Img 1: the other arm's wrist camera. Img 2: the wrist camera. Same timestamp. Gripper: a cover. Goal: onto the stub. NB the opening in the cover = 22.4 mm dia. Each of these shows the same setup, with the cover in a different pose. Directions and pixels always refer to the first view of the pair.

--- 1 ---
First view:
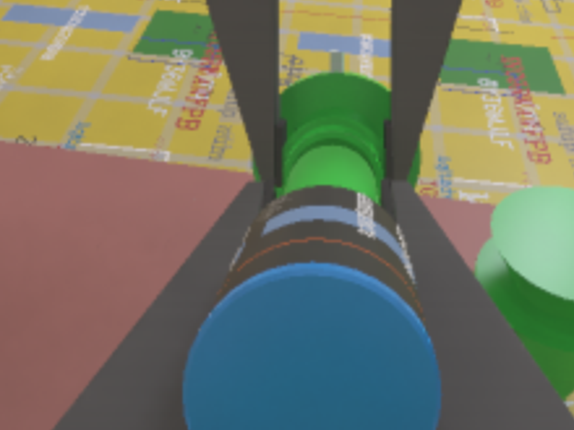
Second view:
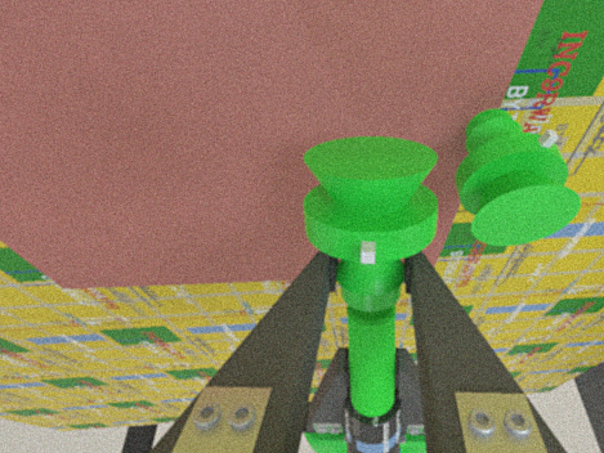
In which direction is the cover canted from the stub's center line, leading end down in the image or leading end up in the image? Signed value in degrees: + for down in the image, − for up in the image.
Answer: -0.6

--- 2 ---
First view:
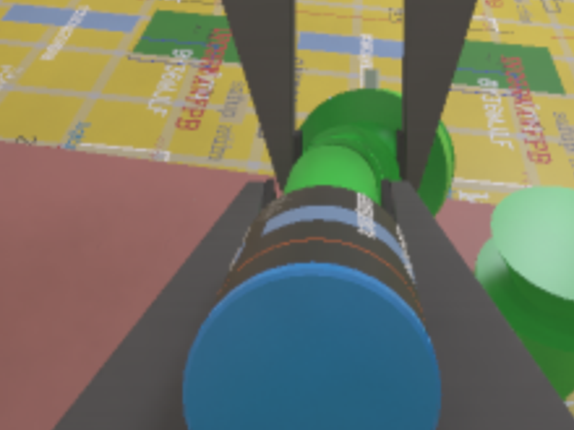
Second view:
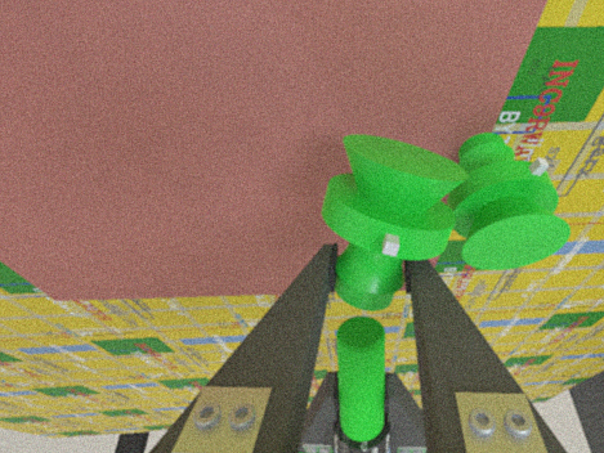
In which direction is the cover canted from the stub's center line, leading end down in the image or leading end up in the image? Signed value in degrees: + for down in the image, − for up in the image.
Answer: -4.6

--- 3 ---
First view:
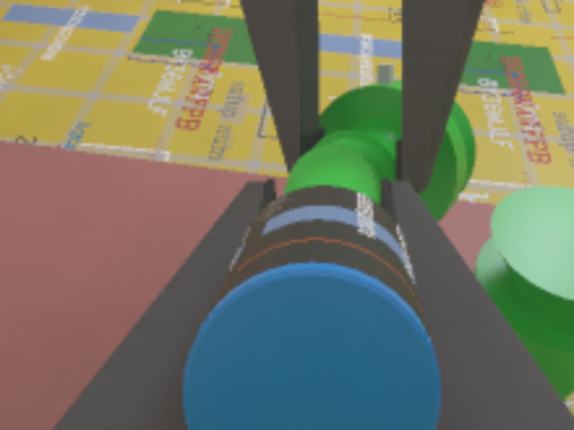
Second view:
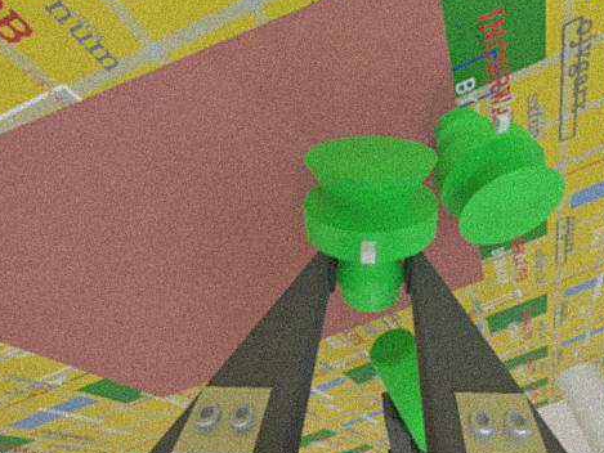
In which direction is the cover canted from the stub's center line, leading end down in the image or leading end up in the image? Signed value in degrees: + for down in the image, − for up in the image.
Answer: +2.0

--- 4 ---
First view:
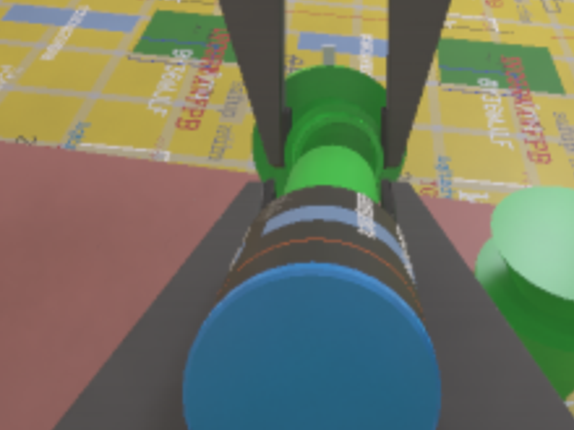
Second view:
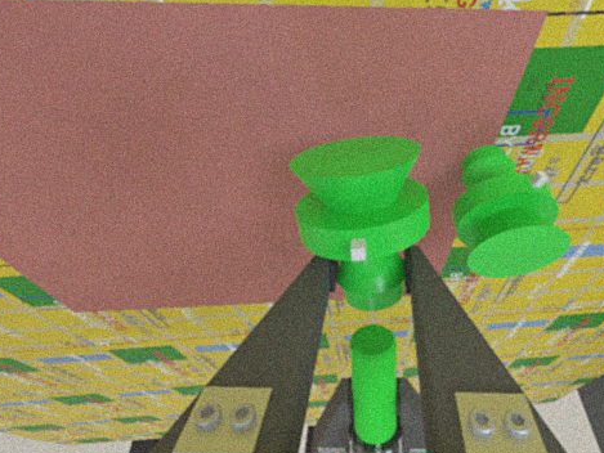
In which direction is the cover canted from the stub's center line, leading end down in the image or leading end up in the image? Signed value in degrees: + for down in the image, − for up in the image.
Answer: -1.1

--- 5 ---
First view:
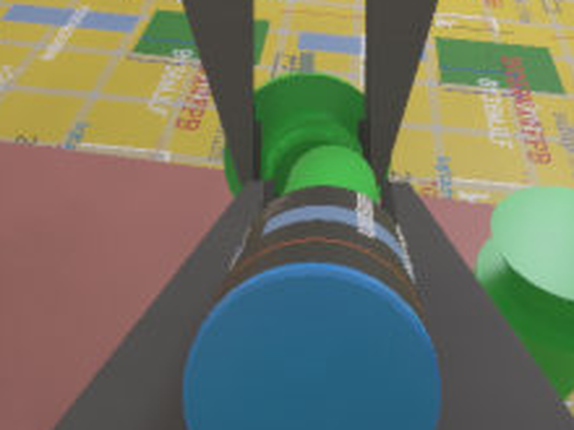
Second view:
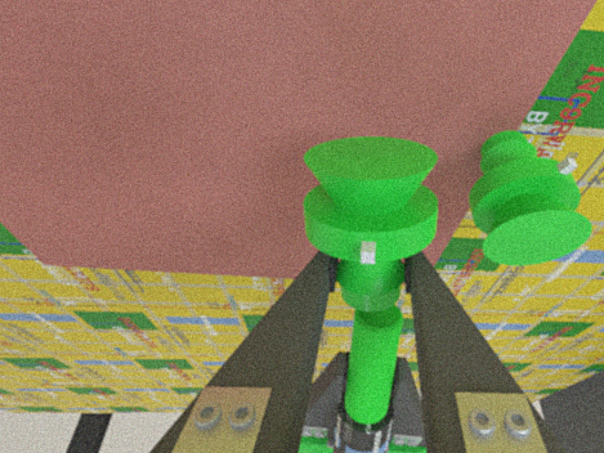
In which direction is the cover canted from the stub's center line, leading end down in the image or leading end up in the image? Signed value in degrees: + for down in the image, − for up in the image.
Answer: +0.3
